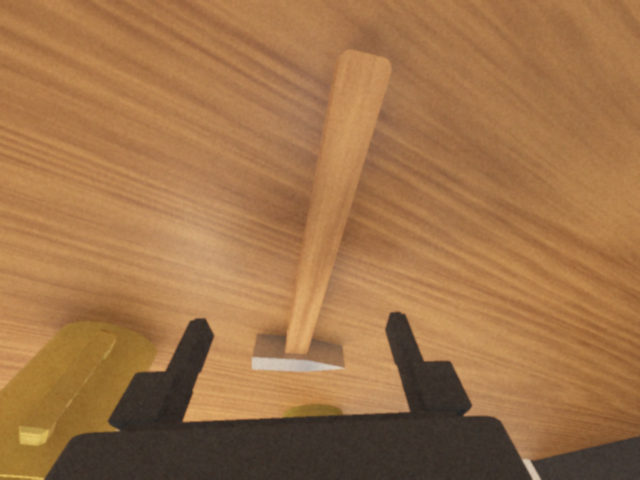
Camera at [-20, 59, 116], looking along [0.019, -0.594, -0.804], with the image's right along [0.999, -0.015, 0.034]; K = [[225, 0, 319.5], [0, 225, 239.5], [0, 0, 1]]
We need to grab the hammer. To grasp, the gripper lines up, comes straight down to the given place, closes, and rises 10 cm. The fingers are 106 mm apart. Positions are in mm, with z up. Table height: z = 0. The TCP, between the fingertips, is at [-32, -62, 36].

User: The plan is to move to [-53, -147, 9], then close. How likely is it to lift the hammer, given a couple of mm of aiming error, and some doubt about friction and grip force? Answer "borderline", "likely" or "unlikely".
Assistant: unlikely
